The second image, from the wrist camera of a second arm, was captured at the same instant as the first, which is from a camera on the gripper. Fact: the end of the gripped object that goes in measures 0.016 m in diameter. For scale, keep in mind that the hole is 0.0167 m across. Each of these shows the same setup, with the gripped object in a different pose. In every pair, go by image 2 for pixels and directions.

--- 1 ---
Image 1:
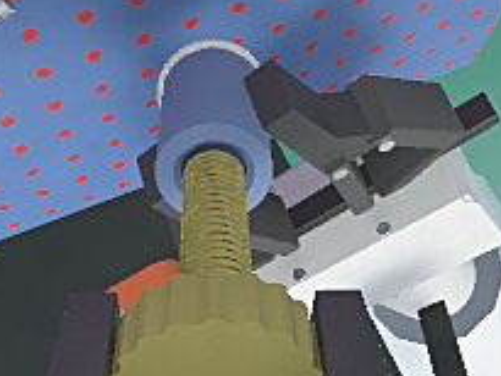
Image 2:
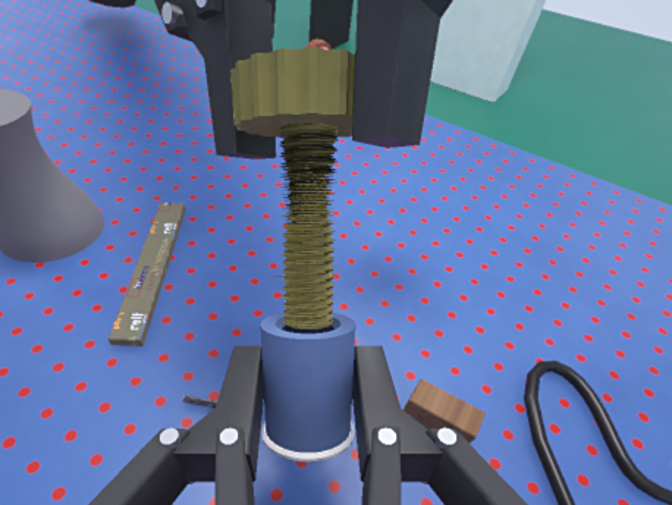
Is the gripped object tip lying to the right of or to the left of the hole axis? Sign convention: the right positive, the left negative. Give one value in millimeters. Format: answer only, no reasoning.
0.1

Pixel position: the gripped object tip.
[308, 322]

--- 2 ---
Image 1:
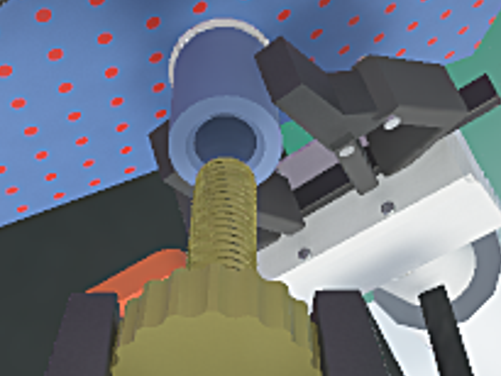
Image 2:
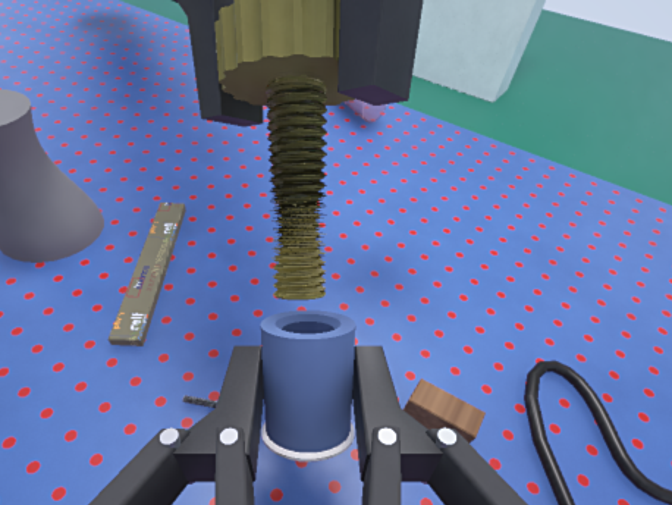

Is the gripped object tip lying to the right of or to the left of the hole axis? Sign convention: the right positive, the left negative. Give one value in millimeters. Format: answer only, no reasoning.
-2.5

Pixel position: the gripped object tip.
[299, 295]

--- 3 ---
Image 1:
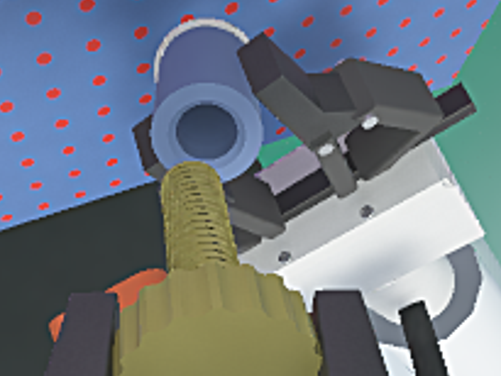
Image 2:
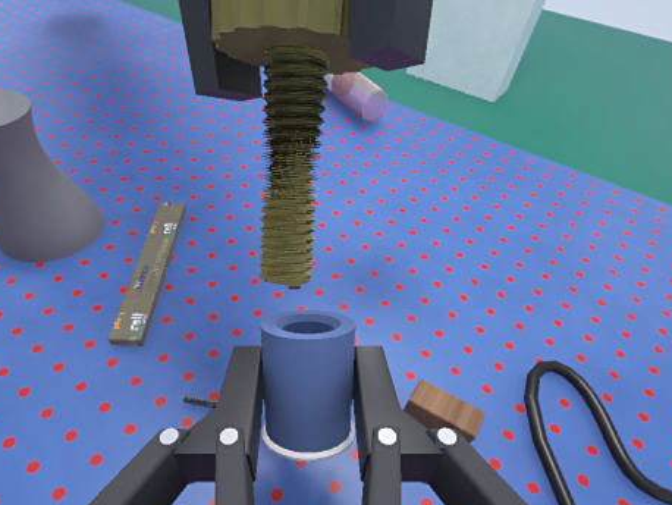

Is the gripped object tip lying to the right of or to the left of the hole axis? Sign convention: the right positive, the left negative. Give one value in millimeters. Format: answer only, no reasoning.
-6.8

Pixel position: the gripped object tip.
[285, 278]

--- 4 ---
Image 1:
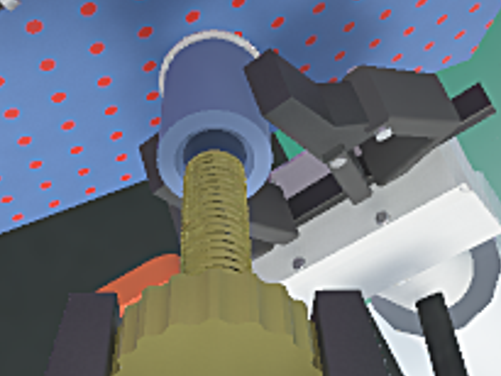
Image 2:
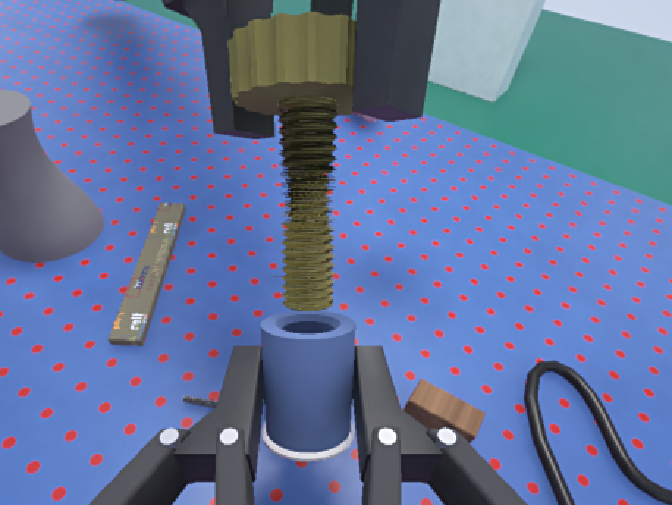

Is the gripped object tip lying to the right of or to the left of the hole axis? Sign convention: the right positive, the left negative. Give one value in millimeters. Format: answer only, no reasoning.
0.0

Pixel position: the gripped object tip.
[308, 305]
